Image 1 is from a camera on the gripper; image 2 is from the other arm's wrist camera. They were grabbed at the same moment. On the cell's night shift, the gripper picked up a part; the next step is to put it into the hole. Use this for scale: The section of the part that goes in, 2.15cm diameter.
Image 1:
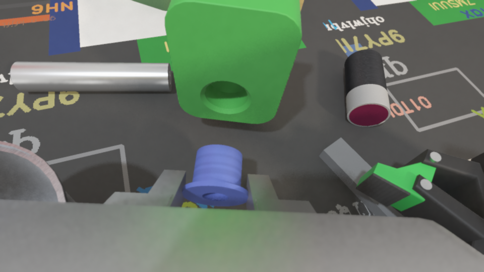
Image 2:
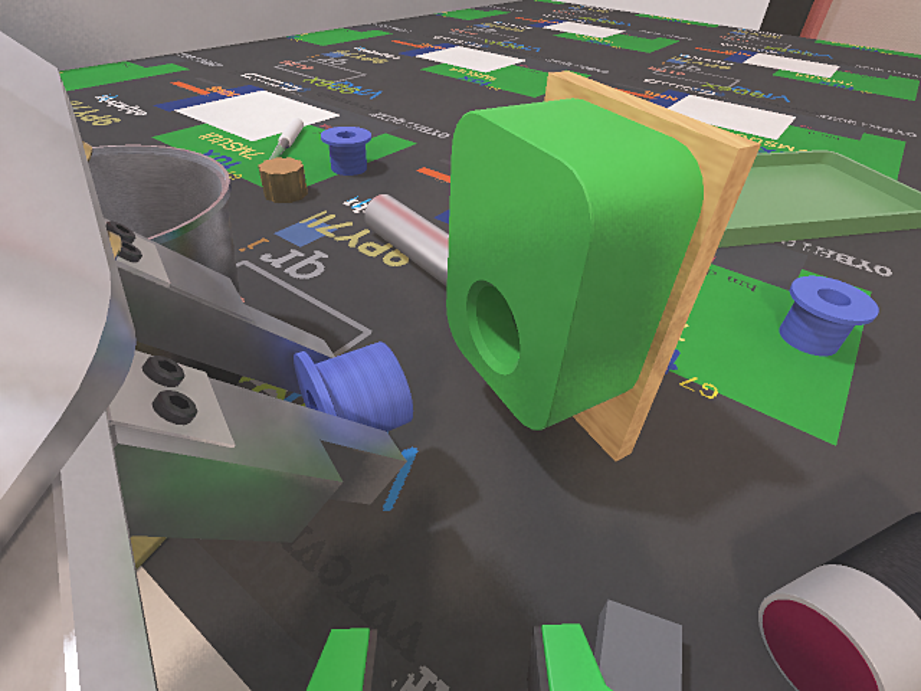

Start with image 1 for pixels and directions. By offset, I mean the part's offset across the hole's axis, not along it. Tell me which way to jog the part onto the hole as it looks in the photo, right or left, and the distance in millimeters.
Left, 1 millimeter
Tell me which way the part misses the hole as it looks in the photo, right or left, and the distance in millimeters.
Right, 1 millimeter
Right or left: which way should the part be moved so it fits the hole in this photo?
left
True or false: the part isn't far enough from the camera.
False
